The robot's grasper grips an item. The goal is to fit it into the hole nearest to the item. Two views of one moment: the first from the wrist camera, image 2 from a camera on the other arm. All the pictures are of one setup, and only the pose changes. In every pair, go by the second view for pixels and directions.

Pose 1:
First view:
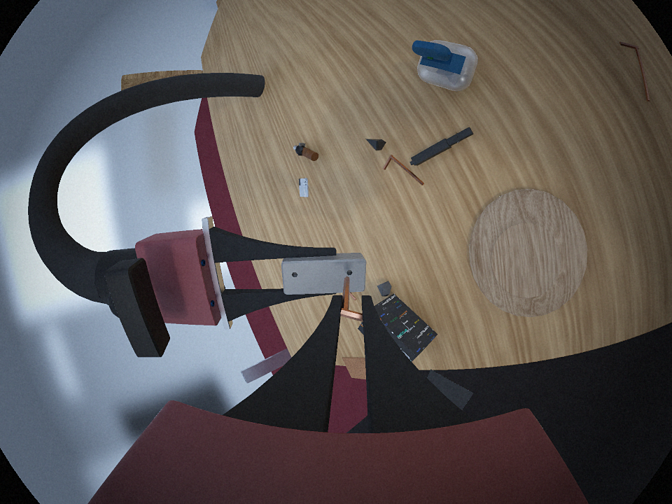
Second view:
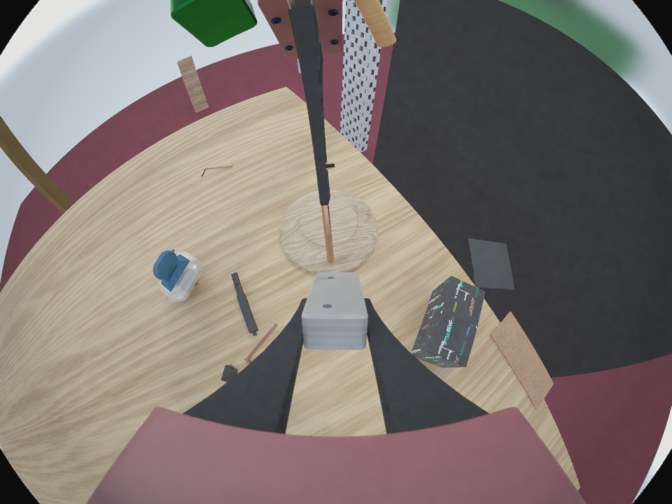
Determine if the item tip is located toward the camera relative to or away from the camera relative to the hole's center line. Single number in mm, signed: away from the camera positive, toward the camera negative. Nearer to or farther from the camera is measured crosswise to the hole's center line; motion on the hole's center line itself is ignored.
-2.9
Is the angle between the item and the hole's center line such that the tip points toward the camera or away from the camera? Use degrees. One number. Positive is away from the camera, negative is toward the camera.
+9
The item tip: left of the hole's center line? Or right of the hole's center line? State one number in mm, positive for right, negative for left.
+0.2
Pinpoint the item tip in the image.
(331, 262)
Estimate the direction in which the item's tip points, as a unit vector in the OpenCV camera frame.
[0.10, 0.93, 0.34]

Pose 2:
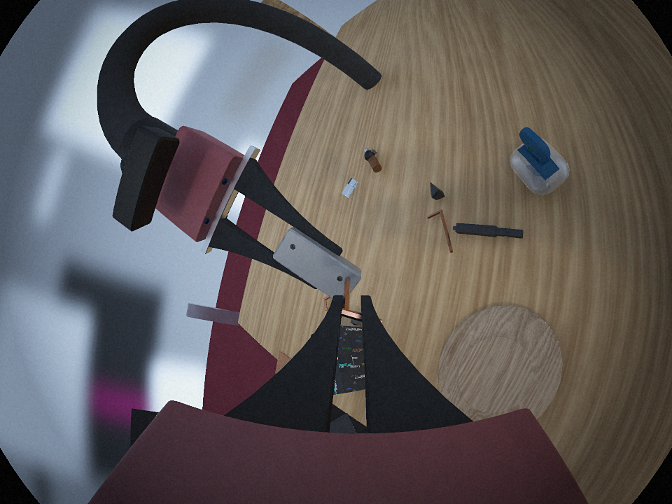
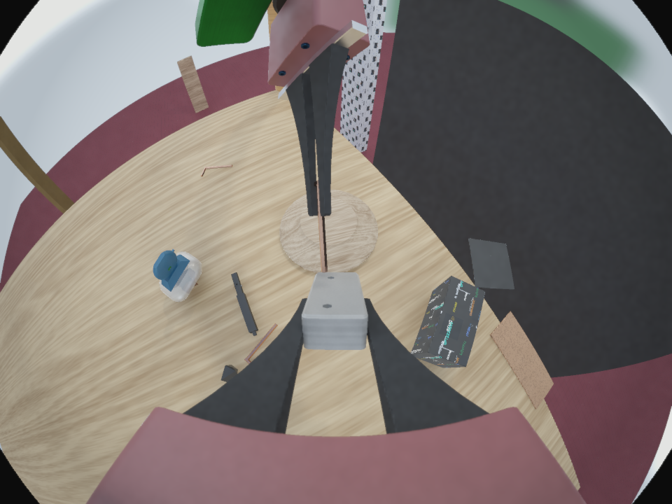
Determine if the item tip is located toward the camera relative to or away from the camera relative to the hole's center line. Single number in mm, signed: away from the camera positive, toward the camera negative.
+4.3
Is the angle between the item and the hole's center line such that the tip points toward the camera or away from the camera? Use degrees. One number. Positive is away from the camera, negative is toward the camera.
-1
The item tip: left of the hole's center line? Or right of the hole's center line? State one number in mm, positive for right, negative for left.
-3.7
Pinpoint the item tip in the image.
(324, 271)
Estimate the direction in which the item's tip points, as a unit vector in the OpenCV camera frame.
[0.05, 0.98, 0.19]

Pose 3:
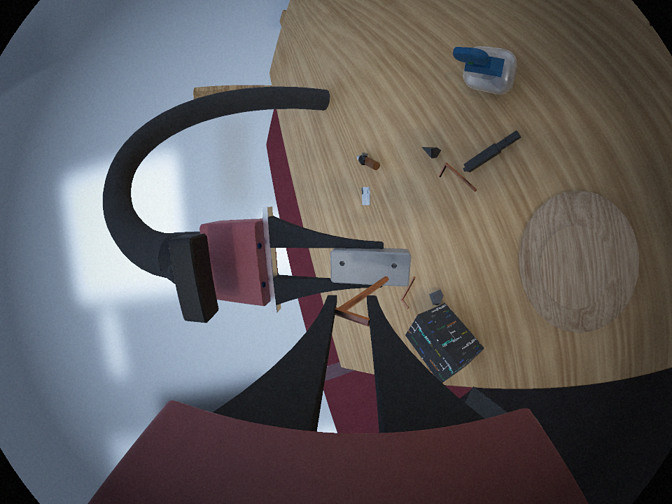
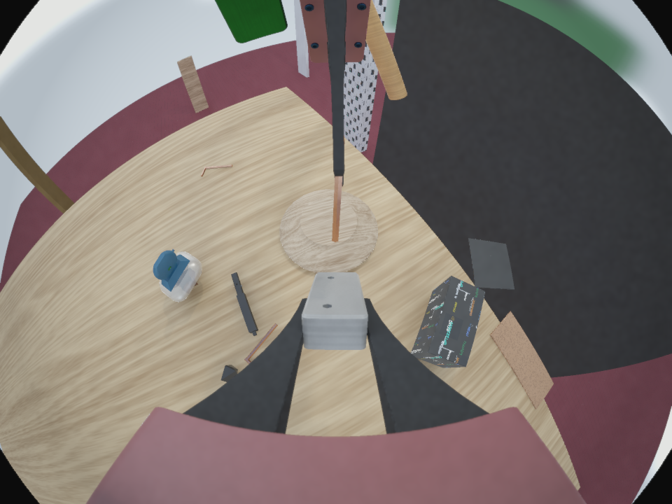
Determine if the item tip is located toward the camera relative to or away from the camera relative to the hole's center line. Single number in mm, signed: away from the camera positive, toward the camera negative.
-5.7
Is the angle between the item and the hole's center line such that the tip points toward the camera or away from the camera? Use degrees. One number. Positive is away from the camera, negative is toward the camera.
+27
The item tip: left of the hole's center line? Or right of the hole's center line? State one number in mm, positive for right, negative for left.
+2.3
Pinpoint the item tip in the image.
(335, 240)
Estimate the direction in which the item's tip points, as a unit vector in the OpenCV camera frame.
[-0.05, 0.78, 0.62]

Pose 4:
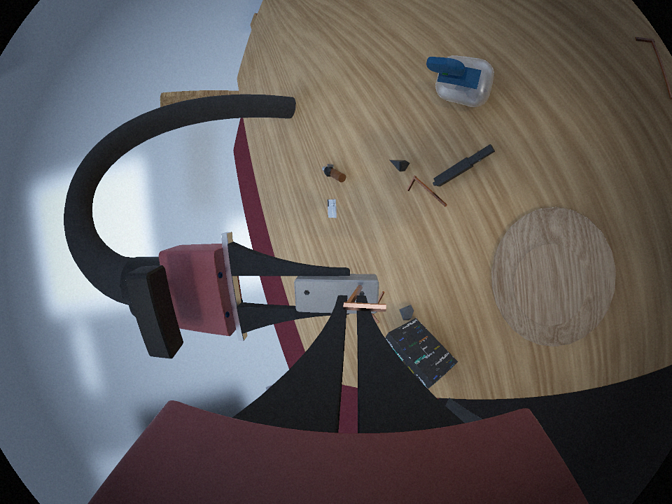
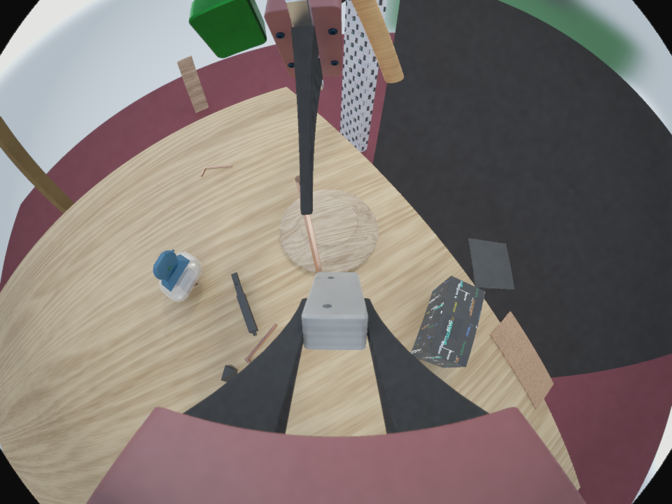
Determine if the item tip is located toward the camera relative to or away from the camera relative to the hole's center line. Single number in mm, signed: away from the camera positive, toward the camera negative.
-1.0
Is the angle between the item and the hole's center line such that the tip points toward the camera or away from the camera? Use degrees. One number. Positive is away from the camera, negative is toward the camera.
+7
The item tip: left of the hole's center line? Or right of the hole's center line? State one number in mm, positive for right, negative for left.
-6.7
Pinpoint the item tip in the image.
(319, 270)
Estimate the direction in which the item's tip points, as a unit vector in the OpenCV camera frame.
[0.18, 0.93, 0.33]

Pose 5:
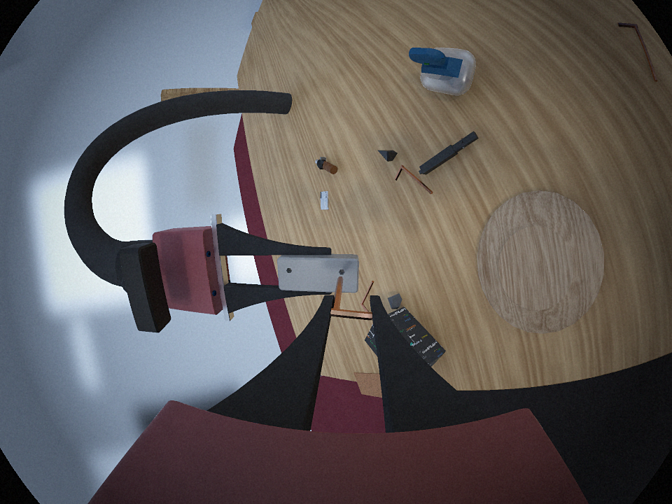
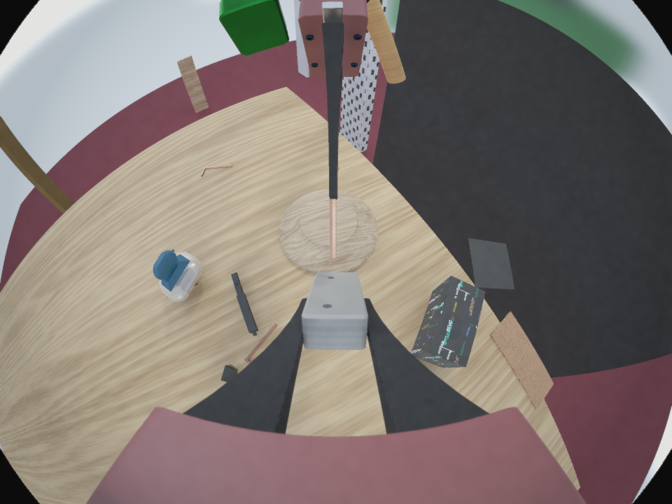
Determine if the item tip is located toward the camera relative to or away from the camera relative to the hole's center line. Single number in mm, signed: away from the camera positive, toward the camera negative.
-0.4
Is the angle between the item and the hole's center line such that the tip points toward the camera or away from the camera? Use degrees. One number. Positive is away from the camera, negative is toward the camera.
0
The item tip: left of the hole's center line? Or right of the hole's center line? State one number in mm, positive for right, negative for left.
+1.2
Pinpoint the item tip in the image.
(332, 258)
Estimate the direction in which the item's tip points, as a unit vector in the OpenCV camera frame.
[0.00, 0.98, 0.20]
